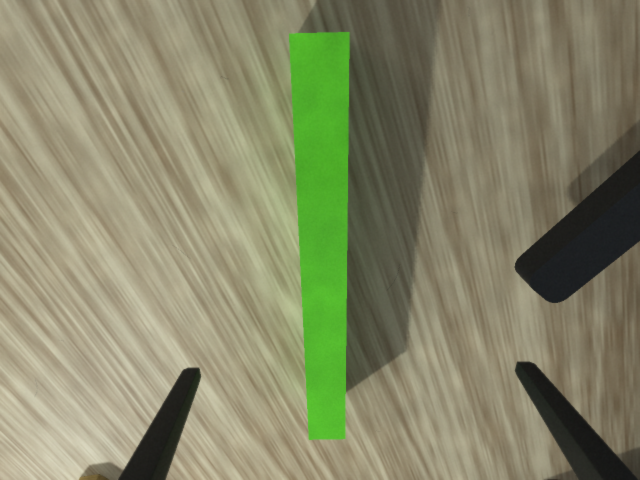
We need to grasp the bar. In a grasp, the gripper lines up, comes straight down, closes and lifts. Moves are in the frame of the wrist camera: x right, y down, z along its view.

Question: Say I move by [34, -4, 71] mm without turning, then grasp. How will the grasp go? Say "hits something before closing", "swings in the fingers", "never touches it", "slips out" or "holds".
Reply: hits something before closing

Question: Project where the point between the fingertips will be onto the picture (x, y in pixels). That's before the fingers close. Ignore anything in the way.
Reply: [411, 313]

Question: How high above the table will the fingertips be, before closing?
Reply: 20 mm

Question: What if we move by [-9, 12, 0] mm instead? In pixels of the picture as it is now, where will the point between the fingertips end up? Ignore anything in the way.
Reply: [327, 407]

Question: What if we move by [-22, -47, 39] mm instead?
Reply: [294, 221]
